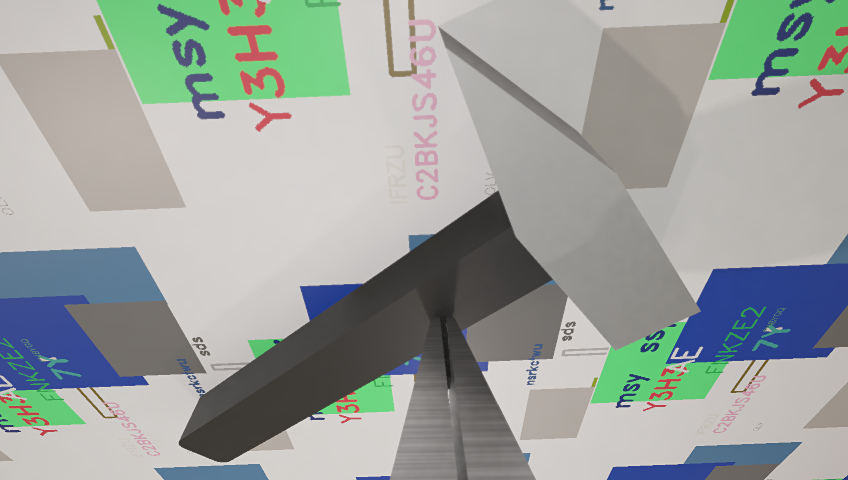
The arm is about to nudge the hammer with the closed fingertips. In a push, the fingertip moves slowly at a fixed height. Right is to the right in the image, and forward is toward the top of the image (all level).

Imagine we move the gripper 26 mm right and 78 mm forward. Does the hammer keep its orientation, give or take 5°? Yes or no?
No
